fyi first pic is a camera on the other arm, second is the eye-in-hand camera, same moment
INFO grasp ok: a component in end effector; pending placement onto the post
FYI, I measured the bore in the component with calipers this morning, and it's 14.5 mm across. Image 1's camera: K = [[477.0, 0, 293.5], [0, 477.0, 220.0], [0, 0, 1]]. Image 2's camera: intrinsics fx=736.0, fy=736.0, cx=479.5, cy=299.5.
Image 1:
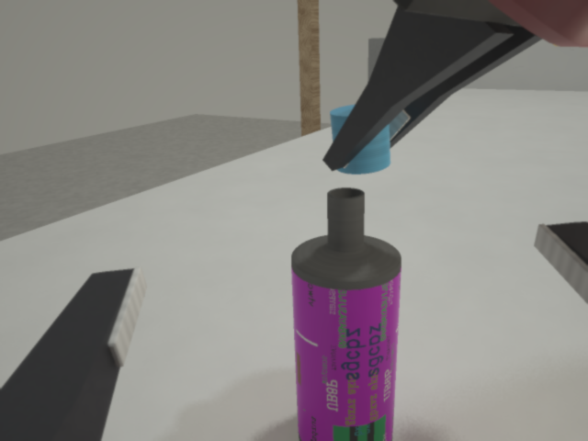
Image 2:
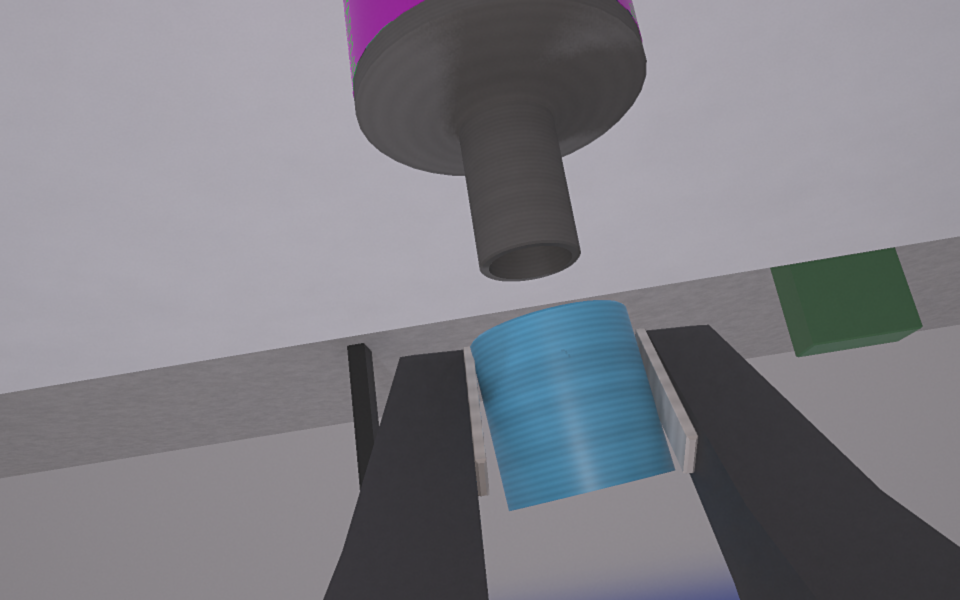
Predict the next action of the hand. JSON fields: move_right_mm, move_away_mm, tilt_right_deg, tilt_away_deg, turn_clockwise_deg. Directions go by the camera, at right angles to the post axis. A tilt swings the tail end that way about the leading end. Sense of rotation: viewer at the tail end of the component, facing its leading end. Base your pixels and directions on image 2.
{"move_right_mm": -0.6, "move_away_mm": 6.1, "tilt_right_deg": -5, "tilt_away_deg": -3, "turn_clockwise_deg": 0}

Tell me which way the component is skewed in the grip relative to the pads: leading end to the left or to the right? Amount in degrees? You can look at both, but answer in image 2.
7° left

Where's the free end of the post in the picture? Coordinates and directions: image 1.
[345, 192]

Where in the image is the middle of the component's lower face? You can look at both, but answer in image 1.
[362, 165]

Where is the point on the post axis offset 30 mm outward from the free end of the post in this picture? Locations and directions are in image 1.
[346, 101]

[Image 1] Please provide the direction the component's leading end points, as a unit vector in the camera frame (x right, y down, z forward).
[0.13, 0.91, 0.40]

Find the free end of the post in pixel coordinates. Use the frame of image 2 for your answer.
[530, 263]

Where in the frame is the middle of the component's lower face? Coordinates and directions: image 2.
[547, 327]

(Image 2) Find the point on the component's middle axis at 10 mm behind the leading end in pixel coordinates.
[571, 415]

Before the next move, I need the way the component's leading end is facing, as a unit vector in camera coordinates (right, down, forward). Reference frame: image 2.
[-0.23, -0.93, 0.27]

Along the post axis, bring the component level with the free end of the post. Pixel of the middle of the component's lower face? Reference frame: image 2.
[532, 243]

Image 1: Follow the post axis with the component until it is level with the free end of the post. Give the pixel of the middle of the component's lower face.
[362, 195]

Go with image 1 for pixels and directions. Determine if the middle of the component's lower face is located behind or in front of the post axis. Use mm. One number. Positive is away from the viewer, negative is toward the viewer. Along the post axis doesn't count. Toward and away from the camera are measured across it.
-2.9

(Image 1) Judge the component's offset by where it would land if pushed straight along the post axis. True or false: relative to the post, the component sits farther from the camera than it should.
False
